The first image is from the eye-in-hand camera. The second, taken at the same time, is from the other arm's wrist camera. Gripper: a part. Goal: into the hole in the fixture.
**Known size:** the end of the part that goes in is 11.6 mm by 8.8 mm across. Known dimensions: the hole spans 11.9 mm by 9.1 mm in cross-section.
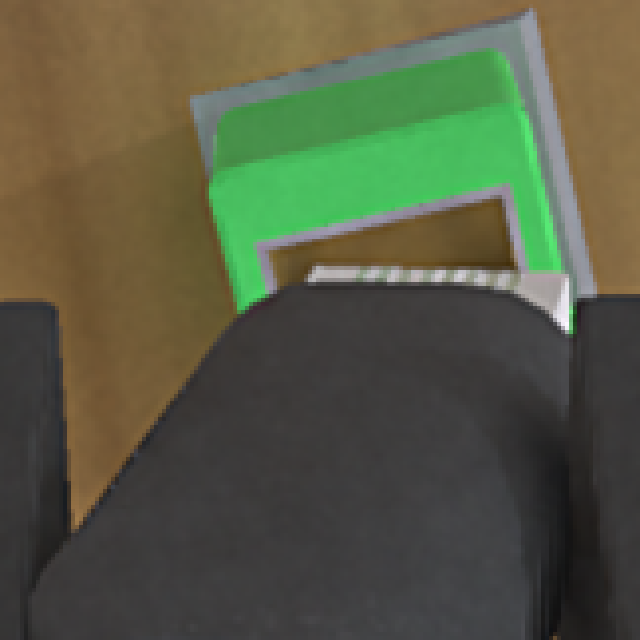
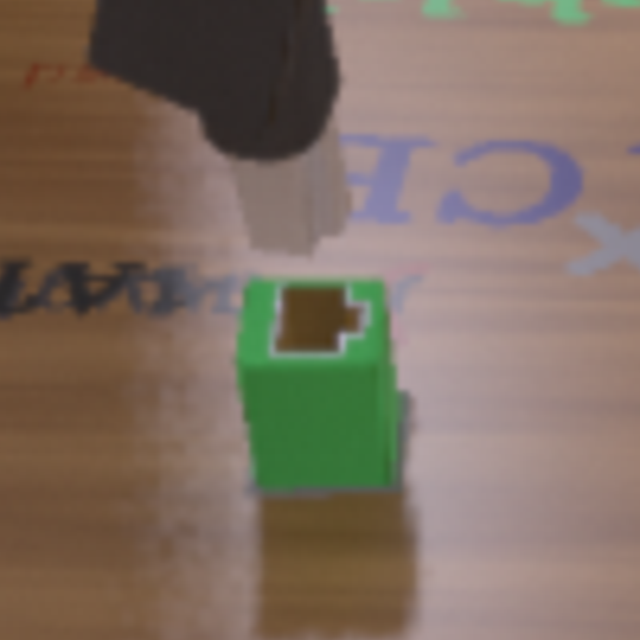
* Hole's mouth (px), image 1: (399, 289)
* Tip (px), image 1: (442, 339)
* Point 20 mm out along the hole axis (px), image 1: (412, 392)
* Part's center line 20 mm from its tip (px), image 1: (384, 460)
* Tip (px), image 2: (297, 216)
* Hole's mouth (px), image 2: (310, 319)
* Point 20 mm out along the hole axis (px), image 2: (287, 164)
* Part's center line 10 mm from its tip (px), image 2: (281, 145)
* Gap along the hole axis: 12.2 mm
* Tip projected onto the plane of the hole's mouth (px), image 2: (311, 309)
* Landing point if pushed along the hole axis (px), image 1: (432, 280)
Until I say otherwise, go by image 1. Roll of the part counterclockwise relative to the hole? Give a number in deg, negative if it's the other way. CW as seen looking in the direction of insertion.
-13
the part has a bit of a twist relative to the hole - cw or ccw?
cw
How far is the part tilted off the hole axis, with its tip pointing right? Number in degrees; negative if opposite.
+9
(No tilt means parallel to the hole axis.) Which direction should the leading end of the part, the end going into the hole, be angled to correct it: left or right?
left
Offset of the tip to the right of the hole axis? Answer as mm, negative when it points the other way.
+1.6
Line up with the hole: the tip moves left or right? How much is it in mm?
1.6 mm left
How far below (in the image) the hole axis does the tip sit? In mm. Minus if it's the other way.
-0.5
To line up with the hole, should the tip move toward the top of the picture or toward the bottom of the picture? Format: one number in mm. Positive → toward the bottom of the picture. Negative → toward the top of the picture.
+0.5
